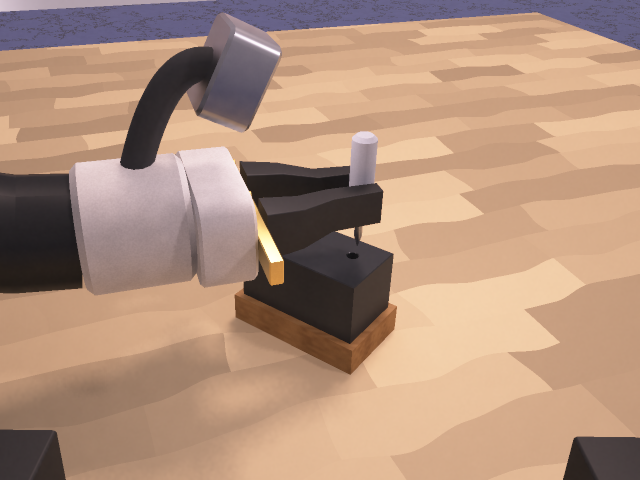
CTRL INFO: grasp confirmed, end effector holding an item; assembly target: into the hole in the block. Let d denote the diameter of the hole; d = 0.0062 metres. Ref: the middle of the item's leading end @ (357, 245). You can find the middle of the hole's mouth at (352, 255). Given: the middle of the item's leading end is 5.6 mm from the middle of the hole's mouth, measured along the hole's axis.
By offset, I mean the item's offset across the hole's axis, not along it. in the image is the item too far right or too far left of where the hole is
too far right
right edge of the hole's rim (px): (358, 255)
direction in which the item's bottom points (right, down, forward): [-0.03, 0.85, 0.53]
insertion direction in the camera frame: [-0.03, 0.85, 0.53]
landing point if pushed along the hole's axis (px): (356, 254)
